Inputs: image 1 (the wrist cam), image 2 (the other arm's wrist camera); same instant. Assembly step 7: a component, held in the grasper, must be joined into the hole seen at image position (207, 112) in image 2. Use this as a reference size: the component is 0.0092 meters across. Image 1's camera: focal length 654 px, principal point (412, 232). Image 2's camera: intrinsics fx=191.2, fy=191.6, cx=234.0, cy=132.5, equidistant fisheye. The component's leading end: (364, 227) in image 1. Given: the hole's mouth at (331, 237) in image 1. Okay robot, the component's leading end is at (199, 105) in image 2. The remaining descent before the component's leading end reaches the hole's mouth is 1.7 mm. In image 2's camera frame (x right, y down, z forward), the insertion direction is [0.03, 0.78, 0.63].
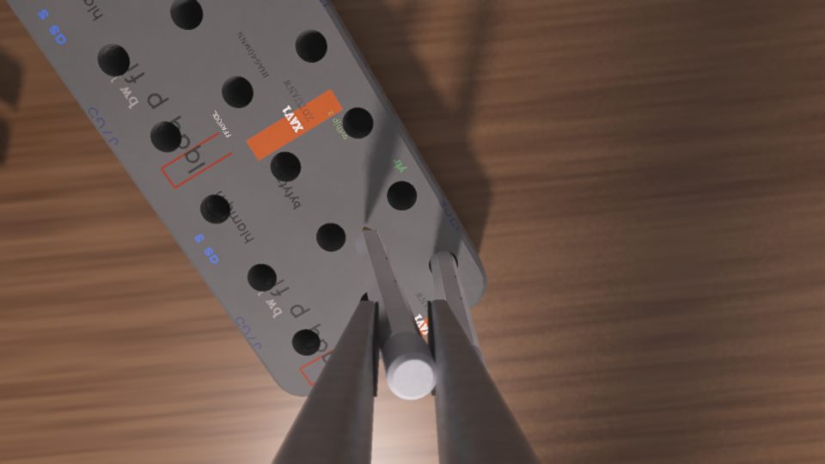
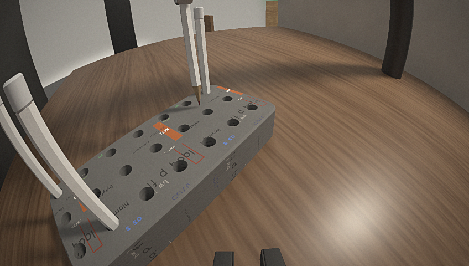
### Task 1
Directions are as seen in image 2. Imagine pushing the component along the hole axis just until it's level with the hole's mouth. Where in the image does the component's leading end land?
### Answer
(200, 106)
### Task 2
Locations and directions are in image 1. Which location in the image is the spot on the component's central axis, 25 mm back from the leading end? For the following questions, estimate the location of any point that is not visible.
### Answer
(370, 245)
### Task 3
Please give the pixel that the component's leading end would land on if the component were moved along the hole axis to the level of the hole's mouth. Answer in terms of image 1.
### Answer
(365, 226)
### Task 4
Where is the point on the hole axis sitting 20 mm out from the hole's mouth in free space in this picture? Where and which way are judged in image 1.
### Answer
(324, 252)
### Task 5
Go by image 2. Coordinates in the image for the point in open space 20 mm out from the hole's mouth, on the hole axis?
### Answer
(204, 92)
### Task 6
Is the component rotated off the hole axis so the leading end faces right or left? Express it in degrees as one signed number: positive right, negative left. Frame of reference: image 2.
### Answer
2
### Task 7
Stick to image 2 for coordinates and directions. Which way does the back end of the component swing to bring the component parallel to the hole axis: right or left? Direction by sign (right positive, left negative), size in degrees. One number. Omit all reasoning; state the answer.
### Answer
2
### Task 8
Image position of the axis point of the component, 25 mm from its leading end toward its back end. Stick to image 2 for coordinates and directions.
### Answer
(195, 80)
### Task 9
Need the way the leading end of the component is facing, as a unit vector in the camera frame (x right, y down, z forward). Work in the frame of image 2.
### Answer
[0.08, 0.84, 0.54]
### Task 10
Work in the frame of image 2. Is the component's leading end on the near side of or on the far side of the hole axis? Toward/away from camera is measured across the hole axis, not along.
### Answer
Far side
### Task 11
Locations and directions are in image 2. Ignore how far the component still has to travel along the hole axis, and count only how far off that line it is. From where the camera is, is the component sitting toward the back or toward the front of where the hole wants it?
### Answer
back
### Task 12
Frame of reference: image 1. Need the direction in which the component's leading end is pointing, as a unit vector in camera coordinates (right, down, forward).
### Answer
[-0.14, -0.23, 0.96]
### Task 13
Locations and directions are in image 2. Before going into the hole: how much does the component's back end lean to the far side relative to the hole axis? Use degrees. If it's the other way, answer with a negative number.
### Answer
7
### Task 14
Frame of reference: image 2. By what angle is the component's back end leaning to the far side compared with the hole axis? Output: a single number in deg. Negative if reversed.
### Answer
7
